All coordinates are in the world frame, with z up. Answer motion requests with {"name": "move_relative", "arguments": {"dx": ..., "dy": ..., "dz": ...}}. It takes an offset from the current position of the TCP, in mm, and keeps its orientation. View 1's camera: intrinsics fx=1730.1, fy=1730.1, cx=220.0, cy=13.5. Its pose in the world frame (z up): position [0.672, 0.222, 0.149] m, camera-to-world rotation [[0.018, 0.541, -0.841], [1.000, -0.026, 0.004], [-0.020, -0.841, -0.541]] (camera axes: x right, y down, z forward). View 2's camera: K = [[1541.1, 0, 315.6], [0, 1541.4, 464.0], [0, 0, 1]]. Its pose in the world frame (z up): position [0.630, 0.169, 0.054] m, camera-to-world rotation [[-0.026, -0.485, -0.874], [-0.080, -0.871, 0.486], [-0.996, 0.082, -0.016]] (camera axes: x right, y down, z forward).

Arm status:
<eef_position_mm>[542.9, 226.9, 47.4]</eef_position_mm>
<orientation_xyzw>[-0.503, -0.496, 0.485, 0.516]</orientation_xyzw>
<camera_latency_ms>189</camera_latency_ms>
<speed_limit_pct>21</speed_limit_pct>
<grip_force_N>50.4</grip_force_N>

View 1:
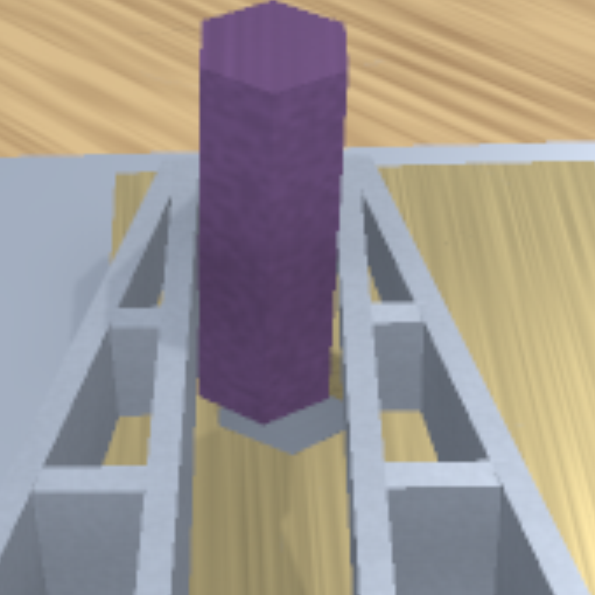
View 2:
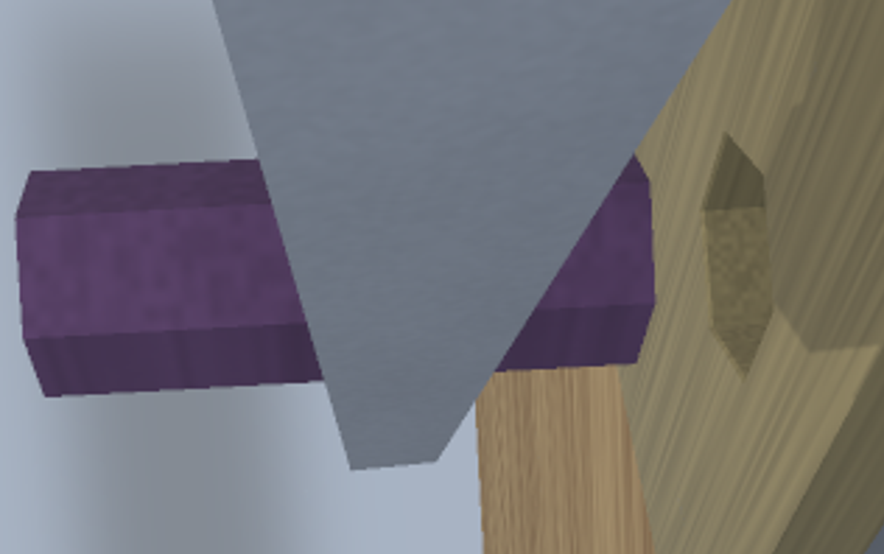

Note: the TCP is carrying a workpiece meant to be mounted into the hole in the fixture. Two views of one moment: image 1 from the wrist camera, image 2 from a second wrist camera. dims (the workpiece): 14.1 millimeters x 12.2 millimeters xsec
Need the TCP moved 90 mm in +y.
{"name": "move_relative", "arguments": {"dx": 0.0, "dy": 90.0, "dz": 0.0}}
